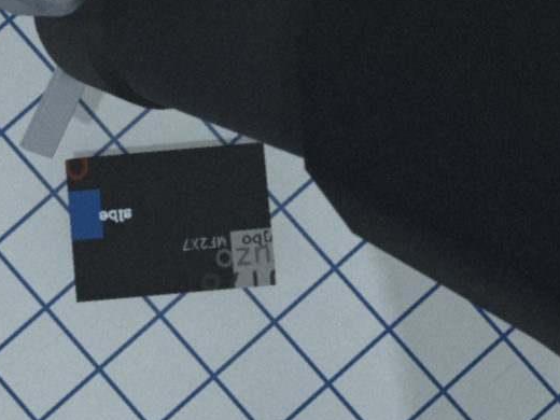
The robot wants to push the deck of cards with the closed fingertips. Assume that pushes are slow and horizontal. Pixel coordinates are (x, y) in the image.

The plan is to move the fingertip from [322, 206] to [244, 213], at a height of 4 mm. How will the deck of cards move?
It slides along with almost no turn.
